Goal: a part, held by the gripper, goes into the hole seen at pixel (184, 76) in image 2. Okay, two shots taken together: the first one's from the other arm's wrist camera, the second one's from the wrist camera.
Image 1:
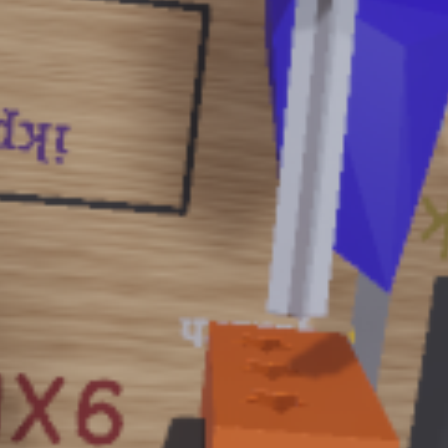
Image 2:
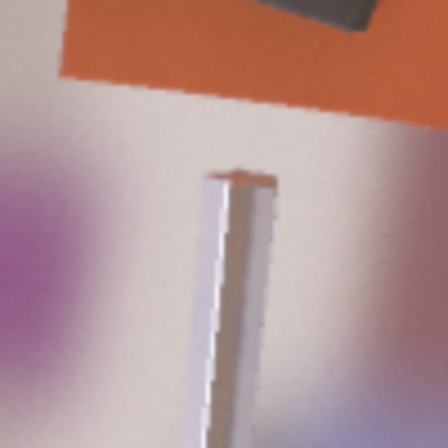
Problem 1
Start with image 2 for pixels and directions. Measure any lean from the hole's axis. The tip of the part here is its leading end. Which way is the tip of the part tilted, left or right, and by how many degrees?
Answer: Left, 4 degrees
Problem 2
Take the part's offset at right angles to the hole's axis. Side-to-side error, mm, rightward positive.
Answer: 8.7 mm
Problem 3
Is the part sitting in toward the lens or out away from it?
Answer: out
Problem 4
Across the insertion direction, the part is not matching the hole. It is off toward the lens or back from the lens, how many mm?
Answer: Back from the lens, 2.7 mm.
